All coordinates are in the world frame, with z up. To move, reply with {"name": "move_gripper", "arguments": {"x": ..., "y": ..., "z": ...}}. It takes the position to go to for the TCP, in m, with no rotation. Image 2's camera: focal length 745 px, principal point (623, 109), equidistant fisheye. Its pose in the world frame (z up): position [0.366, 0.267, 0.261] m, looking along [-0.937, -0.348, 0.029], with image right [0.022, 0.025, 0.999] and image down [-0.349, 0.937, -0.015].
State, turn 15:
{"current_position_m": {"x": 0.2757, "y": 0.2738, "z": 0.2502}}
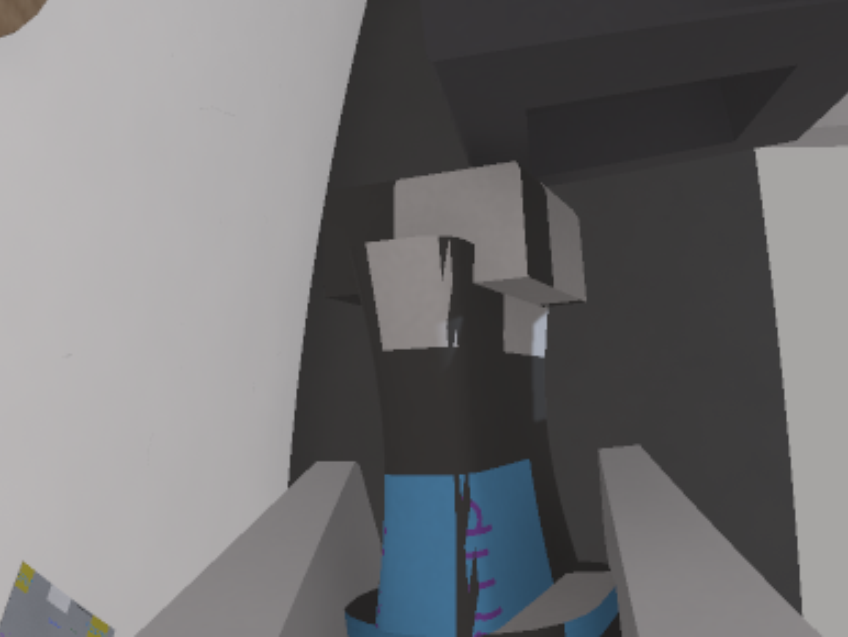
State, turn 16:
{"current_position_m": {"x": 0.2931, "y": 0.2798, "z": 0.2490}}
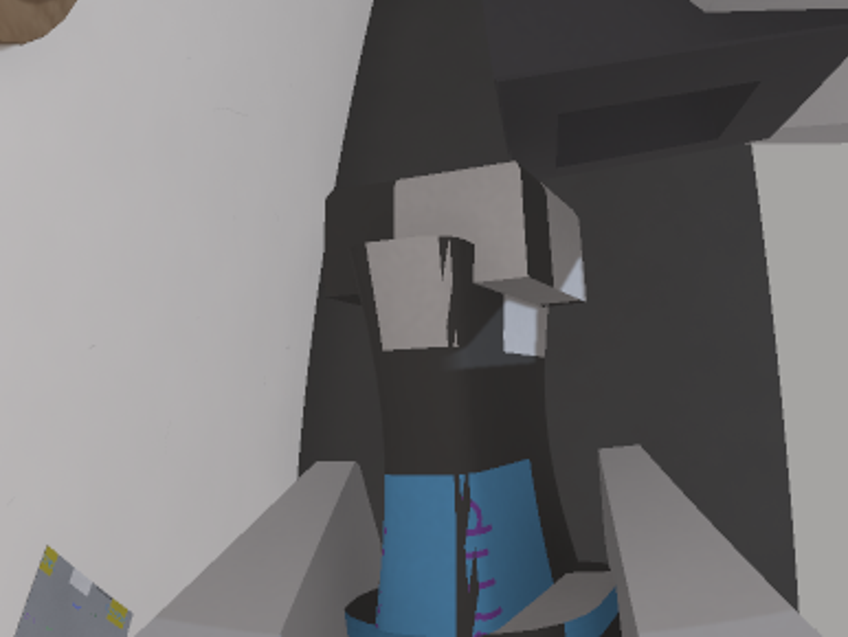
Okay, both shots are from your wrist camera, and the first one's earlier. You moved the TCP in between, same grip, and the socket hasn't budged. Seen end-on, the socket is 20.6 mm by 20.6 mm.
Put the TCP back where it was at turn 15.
{"name": "move_gripper", "arguments": {"x": 0.2757, "y": 0.2738, "z": 0.2502}}
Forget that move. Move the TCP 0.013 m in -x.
{"name": "move_gripper", "arguments": {"x": 0.2801, "y": 0.2798, "z": 0.2490}}
